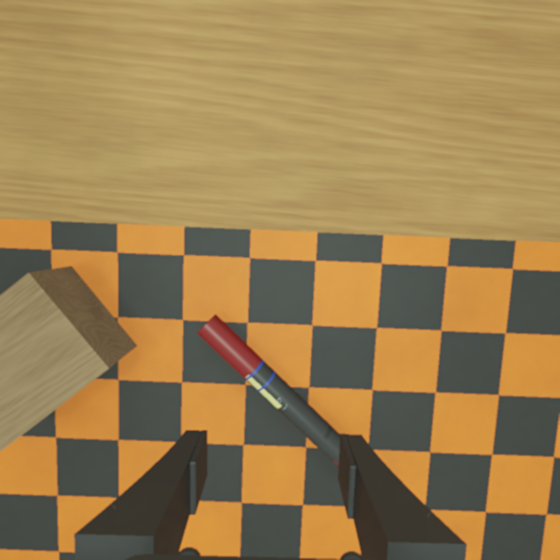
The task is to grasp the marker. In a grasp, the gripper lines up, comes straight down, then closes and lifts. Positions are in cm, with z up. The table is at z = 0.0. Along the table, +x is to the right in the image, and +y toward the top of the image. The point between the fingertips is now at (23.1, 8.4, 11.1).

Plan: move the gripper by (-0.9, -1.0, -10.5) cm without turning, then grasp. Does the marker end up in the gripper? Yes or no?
Yes

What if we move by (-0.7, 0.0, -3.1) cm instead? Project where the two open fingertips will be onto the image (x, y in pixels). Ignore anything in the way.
(205, 414) and (313, 417)

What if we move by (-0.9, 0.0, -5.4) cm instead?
(209, 393) and (305, 395)

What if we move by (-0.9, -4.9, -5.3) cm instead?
(211, 486) and (304, 488)

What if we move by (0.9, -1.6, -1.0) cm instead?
(235, 475) and (357, 478)

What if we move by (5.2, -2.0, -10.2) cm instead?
(320, 392) and (397, 394)

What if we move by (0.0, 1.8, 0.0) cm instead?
(206, 404) and (339, 408)

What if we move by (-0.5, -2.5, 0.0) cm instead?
(194, 516) and (323, 519)

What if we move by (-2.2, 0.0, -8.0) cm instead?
(193, 374) and (278, 377)
